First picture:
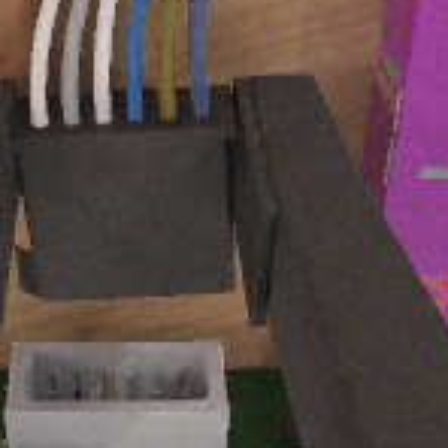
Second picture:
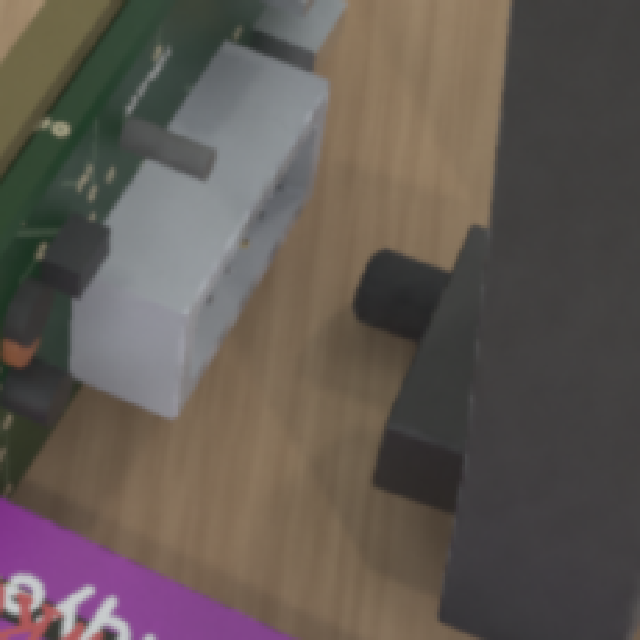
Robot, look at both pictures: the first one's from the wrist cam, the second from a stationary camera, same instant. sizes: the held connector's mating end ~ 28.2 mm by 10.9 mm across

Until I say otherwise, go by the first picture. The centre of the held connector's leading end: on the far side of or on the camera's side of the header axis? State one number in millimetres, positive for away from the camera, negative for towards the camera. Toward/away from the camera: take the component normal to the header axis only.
+0.4
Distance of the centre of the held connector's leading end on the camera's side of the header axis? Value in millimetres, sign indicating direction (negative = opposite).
-0.4
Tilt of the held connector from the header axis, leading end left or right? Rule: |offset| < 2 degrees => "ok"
right
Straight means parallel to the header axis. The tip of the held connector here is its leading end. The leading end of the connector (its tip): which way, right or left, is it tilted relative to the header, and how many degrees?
Right, 5°
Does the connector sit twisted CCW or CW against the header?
It sits twisted 2° CW.
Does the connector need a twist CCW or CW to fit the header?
It needs a 2° twist CCW.
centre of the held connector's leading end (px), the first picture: (138, 275)
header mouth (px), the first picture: (116, 375)
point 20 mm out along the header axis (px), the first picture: (114, 278)
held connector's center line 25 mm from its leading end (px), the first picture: (122, 128)
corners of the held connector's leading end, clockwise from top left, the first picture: (47, 257), (232, 247), (236, 293), (39, 303)
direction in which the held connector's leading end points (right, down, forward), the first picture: [0.08, 0.89, 0.44]
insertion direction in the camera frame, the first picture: [0.00, 0.90, 0.44]
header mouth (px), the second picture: (254, 250)
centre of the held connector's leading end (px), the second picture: (421, 352)
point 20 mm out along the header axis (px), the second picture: (435, 324)
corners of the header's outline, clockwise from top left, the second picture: (318, 119), (306, 193), (189, 384), (197, 313)
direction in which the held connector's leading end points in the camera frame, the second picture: [-0.92, -0.34, 0.17]
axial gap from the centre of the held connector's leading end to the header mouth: 20.0 mm
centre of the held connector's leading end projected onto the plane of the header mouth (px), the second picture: (239, 278)
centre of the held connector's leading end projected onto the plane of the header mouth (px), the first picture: (139, 373)
